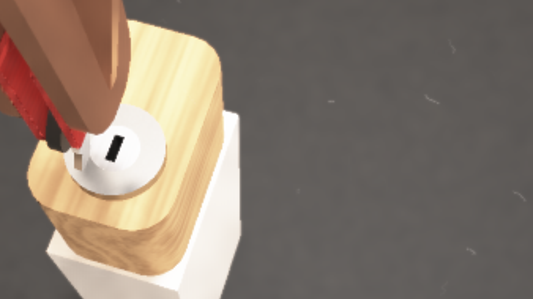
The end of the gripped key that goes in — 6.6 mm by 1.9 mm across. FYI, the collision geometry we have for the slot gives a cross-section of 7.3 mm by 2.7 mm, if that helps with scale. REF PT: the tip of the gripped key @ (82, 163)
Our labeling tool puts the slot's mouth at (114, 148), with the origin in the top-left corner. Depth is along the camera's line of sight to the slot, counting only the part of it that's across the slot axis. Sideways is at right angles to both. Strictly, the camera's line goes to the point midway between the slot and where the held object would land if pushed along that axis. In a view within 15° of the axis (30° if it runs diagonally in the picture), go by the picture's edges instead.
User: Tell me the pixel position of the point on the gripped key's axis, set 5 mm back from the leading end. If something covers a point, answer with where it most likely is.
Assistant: (81, 155)
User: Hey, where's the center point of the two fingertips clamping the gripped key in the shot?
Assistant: (78, 94)
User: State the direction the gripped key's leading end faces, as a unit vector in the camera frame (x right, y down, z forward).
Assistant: [-0.18, 0.29, 0.94]
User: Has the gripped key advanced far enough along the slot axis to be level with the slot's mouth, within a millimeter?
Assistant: yes
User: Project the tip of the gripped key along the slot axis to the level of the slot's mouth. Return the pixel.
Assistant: (82, 164)
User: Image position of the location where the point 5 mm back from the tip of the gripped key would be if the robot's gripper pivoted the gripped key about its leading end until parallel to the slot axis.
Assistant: (78, 154)
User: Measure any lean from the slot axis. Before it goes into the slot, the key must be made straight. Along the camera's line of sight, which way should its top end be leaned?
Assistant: Away from the camera
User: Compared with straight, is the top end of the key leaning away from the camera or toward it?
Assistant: Toward
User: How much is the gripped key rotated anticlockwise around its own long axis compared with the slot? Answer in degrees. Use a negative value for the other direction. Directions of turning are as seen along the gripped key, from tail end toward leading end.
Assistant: 1.7
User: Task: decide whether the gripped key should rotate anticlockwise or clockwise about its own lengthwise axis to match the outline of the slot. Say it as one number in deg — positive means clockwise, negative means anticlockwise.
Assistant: 1.7
